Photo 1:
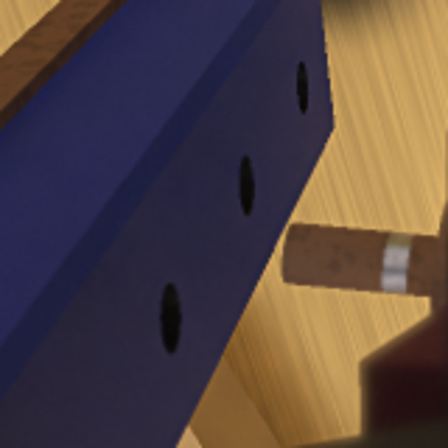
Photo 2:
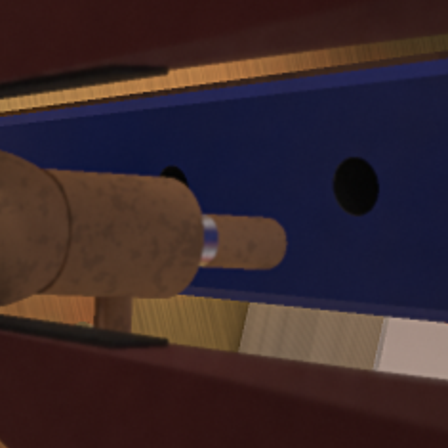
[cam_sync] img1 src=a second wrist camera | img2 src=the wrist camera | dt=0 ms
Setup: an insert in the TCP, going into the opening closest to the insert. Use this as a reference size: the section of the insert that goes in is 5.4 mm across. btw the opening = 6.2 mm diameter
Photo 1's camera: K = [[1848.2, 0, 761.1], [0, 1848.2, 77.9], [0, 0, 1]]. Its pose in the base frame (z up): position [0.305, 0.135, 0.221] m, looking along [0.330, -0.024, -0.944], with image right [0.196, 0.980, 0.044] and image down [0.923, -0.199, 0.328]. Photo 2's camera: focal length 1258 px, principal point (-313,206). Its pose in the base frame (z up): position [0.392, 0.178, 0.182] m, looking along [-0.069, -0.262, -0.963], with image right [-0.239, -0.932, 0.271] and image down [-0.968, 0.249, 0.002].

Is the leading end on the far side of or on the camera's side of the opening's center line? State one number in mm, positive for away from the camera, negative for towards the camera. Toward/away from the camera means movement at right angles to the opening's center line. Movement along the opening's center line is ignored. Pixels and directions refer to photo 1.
-1
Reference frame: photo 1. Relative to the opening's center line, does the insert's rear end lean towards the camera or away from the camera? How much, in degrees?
Away, 1°
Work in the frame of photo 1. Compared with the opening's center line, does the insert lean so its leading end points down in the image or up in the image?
Up
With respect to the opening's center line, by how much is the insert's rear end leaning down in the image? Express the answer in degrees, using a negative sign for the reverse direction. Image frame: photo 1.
8
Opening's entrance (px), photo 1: (171,318)
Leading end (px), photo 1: (288,252)
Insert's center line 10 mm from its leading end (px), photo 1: (403,263)
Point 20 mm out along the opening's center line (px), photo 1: (400,307)
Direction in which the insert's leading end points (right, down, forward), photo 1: [-0.99, -0.10, -0.04]
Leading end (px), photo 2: (267,243)
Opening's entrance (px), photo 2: (355,186)
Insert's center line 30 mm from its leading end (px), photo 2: (20,230)
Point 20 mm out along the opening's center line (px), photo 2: (195,202)
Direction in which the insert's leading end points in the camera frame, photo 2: [0.95, 0.05, 0.31]
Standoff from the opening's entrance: 11 mm
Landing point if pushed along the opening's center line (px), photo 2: (349,234)
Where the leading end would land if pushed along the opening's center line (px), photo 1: (166,258)
